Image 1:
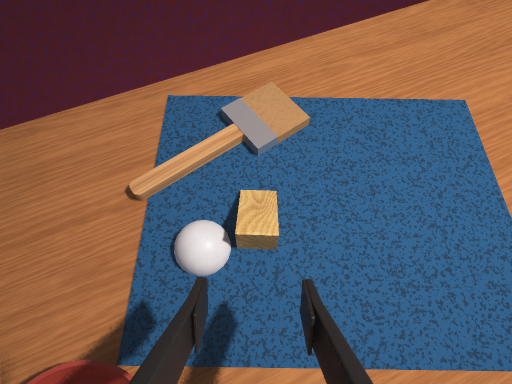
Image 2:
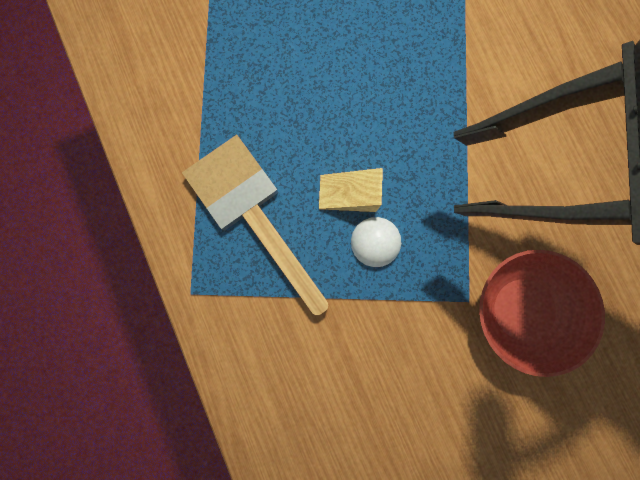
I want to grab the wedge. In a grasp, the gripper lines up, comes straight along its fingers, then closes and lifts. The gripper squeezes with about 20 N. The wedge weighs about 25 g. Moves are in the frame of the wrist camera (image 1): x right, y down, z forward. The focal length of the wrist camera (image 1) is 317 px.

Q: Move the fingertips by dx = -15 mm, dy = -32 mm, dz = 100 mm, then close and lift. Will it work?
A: No.
